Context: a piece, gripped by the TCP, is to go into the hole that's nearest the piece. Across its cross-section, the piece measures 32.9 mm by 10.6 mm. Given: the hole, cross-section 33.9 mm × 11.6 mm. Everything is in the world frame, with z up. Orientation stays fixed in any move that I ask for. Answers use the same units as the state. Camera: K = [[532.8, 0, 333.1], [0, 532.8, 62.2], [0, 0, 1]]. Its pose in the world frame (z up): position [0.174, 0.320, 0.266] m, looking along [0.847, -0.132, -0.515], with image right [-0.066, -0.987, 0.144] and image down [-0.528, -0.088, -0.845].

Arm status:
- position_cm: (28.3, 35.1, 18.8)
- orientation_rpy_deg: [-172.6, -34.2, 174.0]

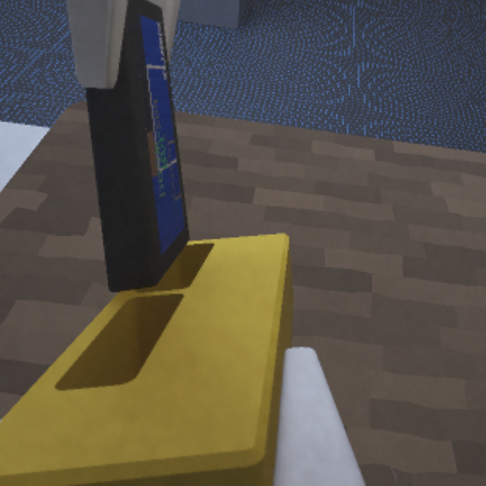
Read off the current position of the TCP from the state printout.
(28.3, 35.1, 18.8)
